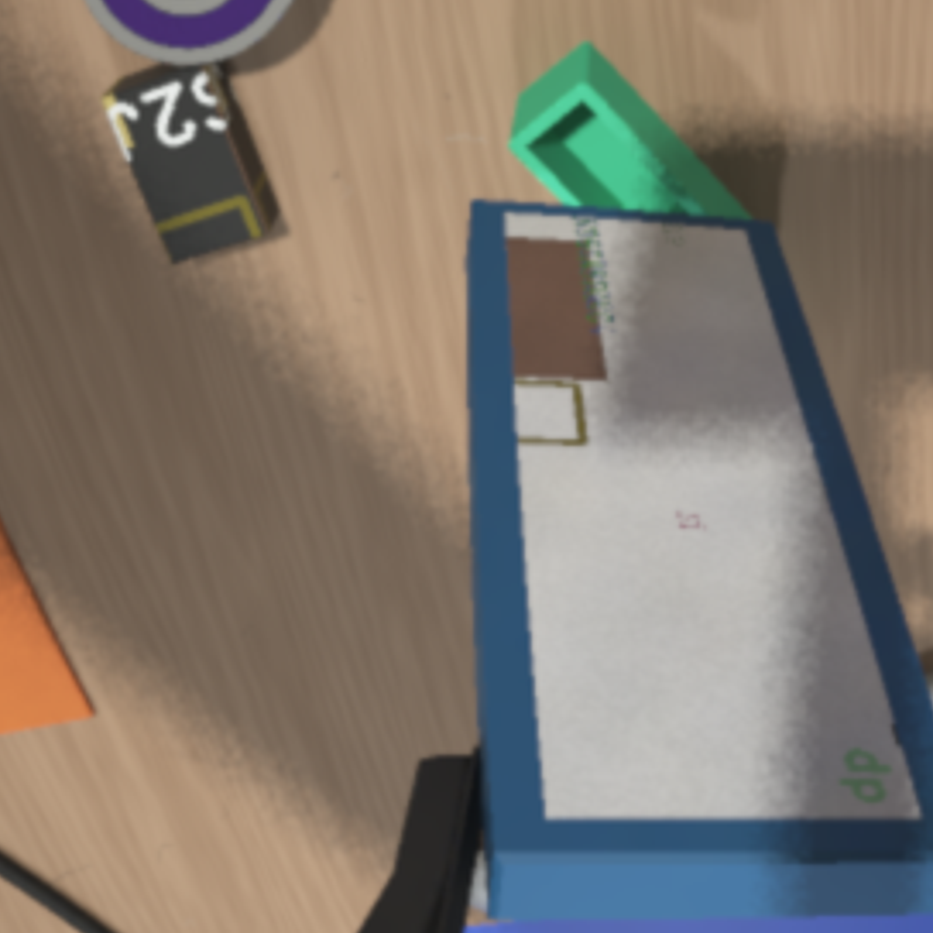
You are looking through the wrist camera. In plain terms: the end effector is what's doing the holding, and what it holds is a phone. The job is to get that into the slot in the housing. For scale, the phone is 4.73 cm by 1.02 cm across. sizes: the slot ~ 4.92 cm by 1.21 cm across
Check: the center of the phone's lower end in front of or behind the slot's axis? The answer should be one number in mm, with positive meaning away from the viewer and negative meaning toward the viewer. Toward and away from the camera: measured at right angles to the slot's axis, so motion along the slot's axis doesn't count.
-3

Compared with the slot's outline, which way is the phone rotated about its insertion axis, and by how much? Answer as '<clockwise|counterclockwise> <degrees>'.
counterclockwise 41.6

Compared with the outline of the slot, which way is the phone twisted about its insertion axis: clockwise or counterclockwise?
It's twisted counterclockwise.

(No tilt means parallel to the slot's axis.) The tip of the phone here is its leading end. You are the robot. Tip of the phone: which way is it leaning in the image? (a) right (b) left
b

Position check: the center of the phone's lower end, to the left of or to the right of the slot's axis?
left

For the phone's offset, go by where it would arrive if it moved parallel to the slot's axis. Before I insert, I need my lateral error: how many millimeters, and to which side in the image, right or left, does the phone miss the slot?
6 mm, left

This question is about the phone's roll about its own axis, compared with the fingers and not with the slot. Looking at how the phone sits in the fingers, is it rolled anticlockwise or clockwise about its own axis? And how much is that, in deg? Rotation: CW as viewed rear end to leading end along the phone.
clockwise, 10.4 deg

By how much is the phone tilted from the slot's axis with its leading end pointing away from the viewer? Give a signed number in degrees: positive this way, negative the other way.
-5.5

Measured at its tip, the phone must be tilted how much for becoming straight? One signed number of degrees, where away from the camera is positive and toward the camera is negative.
+5.5°
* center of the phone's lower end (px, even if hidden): [618, 234]
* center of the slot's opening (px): [653, 228]
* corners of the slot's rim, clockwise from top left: [524, 146], [582, 99], [774, 307], [719, 348]
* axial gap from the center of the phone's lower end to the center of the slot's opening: 9 mm
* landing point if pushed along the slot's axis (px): [618, 212]
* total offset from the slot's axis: 6 mm
